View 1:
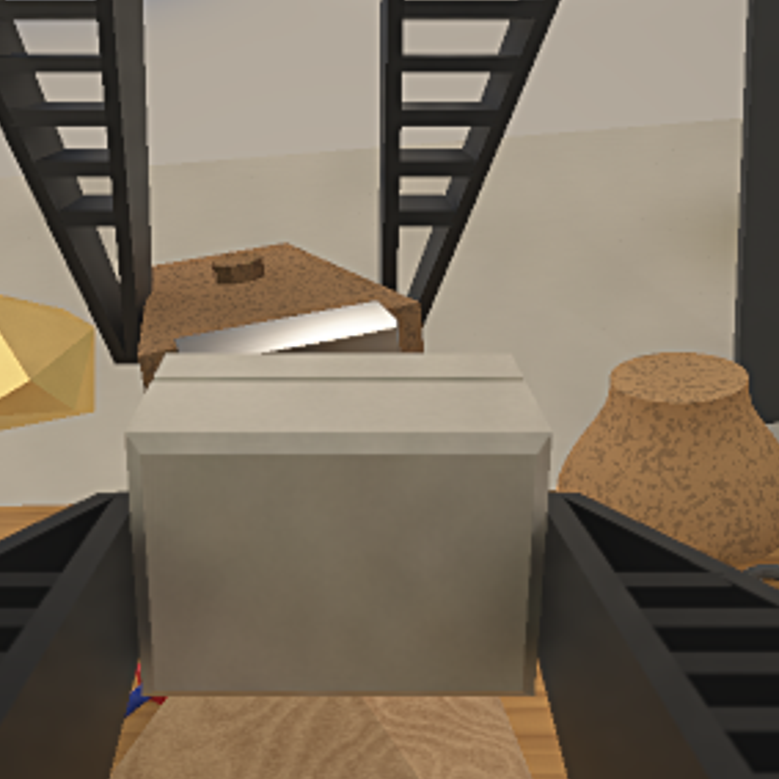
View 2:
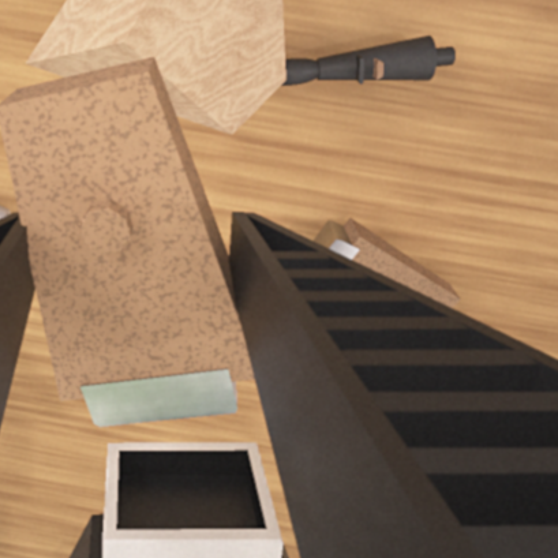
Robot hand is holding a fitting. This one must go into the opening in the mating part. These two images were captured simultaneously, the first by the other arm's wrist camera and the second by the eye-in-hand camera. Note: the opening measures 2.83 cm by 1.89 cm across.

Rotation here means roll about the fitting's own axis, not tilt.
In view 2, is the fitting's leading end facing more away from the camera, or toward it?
away
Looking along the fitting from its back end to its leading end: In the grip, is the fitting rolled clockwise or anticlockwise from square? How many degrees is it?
clockwise, 7°
